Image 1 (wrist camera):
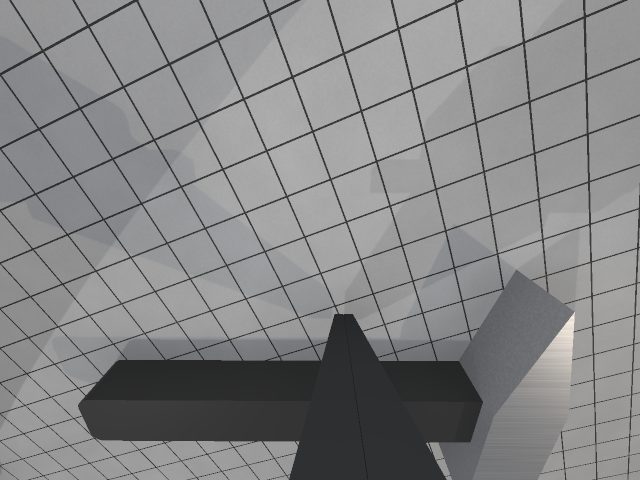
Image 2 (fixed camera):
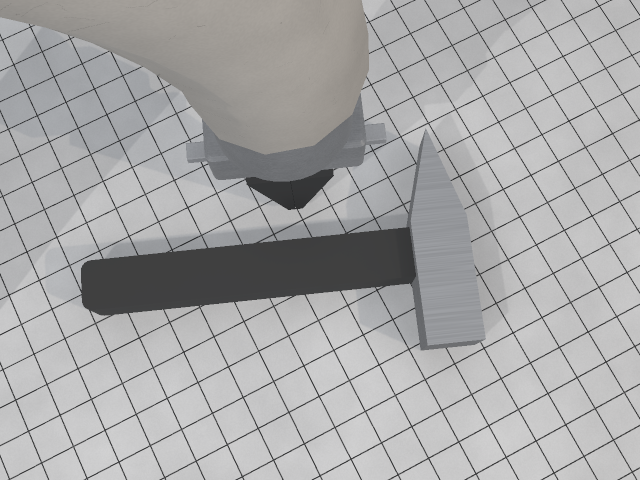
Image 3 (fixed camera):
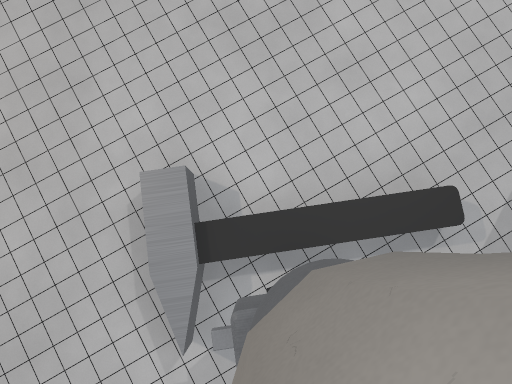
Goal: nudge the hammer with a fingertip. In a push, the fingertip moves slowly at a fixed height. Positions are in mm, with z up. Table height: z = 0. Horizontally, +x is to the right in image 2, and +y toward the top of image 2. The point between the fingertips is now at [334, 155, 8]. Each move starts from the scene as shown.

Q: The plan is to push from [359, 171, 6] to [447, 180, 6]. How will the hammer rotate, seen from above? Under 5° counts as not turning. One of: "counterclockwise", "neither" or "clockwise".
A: clockwise

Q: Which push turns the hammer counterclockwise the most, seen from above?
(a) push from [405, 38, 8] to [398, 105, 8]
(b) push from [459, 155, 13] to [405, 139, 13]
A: (b)

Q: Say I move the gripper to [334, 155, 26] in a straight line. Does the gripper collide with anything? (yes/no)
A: no

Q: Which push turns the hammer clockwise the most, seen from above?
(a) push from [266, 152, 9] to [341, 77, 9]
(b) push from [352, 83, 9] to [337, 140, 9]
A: (b)

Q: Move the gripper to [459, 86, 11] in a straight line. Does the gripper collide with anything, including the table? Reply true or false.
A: true

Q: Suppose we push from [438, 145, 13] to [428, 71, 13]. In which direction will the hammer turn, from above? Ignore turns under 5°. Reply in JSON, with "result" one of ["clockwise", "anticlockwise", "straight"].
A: {"result": "clockwise"}

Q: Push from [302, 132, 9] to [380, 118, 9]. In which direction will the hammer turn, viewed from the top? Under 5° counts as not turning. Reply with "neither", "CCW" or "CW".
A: CCW

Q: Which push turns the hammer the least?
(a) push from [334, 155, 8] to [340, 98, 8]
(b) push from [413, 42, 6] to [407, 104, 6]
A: (b)

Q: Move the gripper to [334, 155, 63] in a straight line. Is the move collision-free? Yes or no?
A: Yes

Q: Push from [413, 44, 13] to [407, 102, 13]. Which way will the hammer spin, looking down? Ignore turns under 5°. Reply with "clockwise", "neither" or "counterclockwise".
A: neither

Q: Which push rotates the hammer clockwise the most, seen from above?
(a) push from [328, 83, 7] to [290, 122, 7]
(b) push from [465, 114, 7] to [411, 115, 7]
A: (a)

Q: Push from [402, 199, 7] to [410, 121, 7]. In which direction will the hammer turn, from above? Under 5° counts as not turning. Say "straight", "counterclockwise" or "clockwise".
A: clockwise

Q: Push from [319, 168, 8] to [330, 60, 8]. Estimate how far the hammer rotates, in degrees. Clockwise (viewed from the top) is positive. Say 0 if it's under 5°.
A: -41

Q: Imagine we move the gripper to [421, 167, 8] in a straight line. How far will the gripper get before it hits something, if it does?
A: About 61 mm

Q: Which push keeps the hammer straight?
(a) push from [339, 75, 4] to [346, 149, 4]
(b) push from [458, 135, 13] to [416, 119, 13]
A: (b)
